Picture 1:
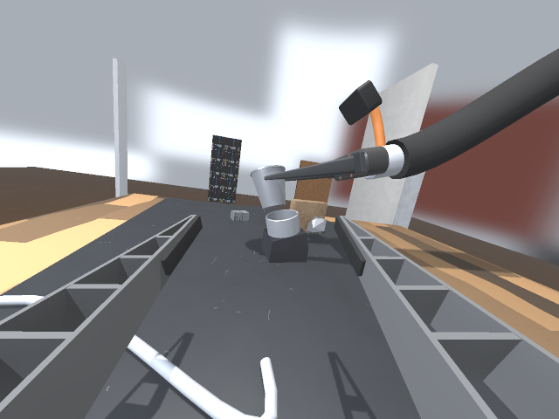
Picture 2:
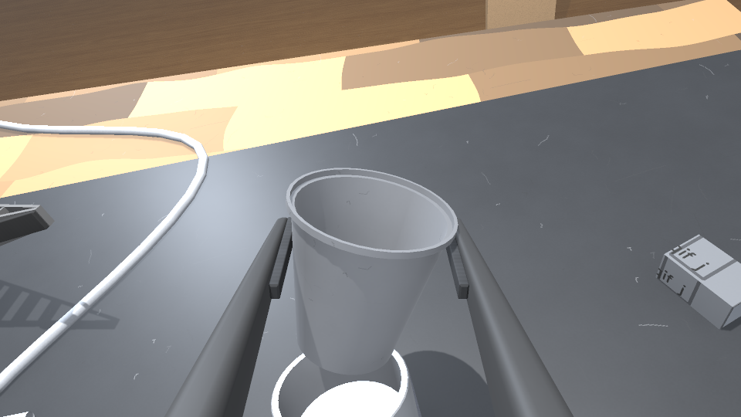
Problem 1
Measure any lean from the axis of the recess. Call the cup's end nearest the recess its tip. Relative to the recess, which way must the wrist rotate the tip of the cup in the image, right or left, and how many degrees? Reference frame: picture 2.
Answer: Right, 21.1 degrees
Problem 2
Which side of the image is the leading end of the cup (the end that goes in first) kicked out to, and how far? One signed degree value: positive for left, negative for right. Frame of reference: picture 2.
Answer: 21.1°
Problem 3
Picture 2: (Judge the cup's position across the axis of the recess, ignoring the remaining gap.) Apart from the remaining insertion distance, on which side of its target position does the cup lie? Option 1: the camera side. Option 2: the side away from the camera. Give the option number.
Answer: 2
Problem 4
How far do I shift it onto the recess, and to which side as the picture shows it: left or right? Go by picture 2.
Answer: 6 mm to the left
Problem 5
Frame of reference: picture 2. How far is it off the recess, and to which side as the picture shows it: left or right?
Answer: 6 mm to the right
